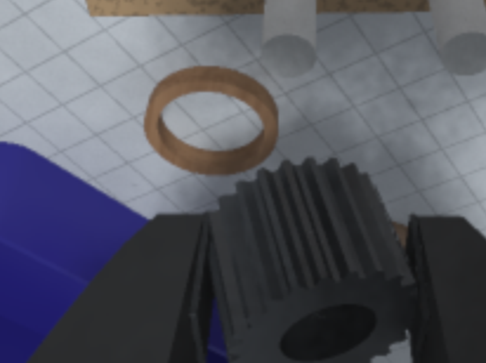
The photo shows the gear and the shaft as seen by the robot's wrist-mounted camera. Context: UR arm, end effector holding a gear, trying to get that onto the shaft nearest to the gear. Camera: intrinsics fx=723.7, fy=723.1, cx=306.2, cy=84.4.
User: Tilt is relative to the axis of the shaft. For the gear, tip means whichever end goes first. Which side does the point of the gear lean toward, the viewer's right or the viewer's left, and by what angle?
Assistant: The viewer's left, 16°

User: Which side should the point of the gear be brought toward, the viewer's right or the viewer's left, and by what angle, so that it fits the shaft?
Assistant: The viewer's right, 16°

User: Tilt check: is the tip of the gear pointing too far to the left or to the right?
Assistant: left

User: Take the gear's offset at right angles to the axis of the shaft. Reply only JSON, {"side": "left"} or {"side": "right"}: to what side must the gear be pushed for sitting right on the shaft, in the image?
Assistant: {"side": "left"}

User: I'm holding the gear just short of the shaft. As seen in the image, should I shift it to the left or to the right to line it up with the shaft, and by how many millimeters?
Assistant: To the left, 2.1 mm
